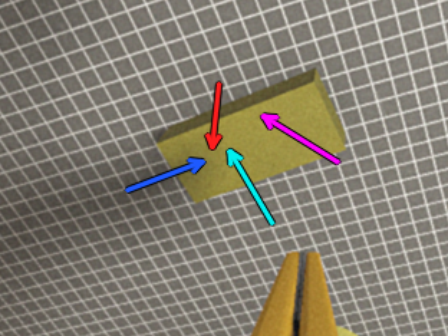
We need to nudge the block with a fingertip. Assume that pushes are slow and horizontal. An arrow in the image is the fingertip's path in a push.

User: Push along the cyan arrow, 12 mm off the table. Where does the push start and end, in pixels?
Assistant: From (272, 223) to (229, 151)

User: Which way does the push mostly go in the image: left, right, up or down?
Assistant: up

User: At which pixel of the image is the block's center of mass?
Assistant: (254, 137)

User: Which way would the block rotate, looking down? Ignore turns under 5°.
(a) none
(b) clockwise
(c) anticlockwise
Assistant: b
